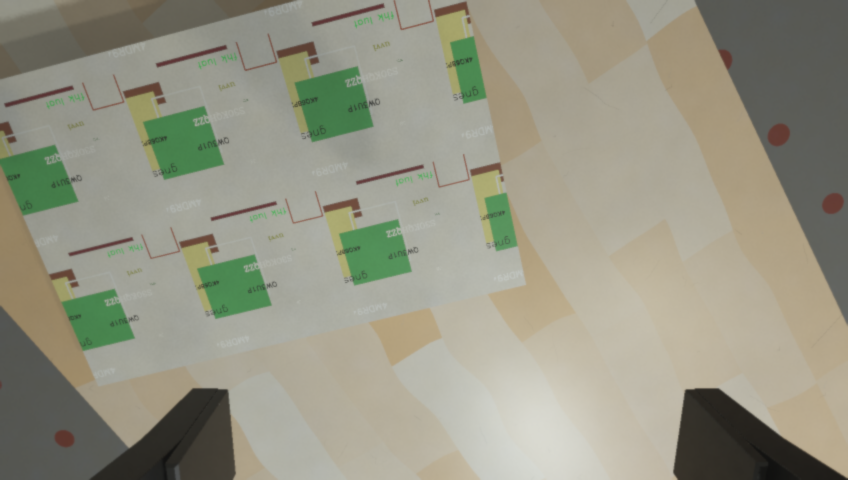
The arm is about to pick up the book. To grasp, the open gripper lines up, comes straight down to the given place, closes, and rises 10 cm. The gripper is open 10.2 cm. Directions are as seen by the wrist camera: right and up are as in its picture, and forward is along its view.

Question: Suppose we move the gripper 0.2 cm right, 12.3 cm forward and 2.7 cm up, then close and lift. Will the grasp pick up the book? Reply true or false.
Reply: false
